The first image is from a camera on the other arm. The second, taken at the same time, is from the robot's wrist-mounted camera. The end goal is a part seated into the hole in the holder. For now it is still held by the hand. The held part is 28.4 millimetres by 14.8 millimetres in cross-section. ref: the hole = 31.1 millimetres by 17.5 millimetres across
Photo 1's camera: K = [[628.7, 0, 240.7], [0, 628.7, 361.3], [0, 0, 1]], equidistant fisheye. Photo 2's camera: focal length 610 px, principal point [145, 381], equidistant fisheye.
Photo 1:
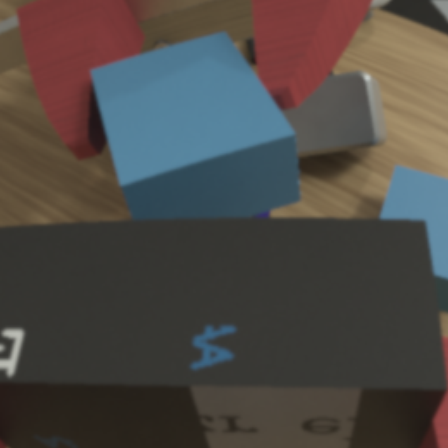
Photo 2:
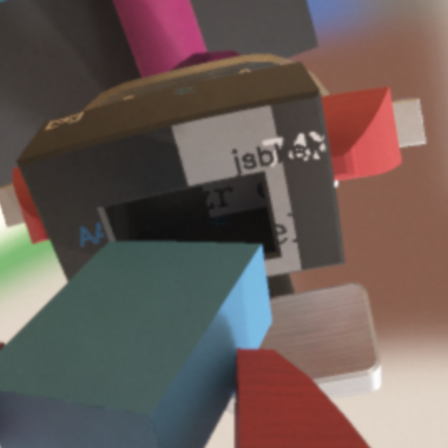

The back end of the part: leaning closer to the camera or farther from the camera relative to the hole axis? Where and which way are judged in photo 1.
Farther
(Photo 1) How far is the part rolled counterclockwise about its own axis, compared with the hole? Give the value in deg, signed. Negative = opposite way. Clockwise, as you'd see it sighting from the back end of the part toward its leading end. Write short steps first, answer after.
Across its leading end, its midline runs from [132, 219] to [298, 169]
Matched to the hole, that would run from [131, 217] to [298, 172]
So it's rolled about 3° clockwise
Answer: -3
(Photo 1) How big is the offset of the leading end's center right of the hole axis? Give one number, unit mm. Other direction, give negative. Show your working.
Leading end at [216, 193], hole at [207, 279]
Gap along the axis ≈ 17.3 mm
Pushed straight in, it lands at [207, 278]
Its miss has a component of 0.4 px left
Scale that way ≈ 6.88 px/mm
Offset = 0.4 / 6.88 = 0.1 mm
Answer: -0.1
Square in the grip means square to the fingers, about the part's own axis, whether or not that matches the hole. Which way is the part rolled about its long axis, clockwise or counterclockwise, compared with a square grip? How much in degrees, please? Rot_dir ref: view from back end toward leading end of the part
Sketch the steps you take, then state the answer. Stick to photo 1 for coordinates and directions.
Across its leading end, its midline runs from [132, 219] to [298, 169]
Square in the fingers, that would run from [138, 231] to [295, 156]
So it's rolled about 12° counterclockwise
Answer: Counterclockwise, 12 deg
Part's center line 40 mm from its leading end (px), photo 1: [165, 80]
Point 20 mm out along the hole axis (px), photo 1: [217, 182]
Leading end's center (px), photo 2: [189, 279]
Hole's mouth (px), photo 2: [191, 231]
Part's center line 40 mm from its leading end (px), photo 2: [68, 438]
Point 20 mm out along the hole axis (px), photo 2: [188, 287]
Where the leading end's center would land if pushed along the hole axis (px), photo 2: [191, 232]
